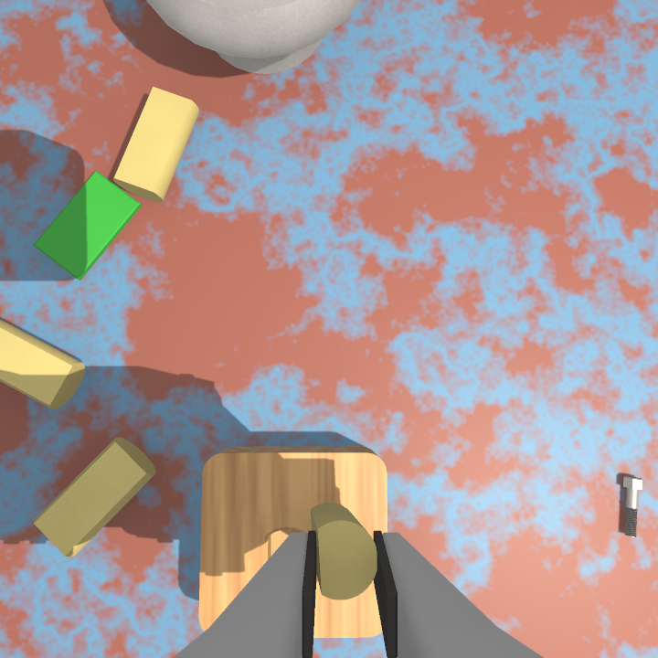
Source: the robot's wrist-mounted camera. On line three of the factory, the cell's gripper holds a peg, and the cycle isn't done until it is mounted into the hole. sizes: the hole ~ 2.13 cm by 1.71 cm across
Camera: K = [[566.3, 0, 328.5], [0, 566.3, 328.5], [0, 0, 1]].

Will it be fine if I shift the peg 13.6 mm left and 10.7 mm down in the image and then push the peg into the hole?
No. Swing the peg's back end 4° left and 4° down in the image, pivoting on its tip. Roll it 3° clockwise, as seen from its back end. Then make that move, and push it straight in.

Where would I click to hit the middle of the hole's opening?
[287, 563]

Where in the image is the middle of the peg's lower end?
[329, 533]

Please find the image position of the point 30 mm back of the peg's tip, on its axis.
[337, 552]

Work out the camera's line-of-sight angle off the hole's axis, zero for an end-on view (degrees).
16°

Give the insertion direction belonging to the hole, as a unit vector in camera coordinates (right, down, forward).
[-0.02, 0.12, 0.99]

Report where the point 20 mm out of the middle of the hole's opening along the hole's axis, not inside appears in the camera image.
[283, 583]

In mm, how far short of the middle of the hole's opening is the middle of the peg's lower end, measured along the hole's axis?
5.2 mm

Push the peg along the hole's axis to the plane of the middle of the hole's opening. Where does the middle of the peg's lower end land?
[328, 529]

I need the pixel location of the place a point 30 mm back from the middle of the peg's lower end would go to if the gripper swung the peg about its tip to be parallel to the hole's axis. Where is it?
[330, 560]
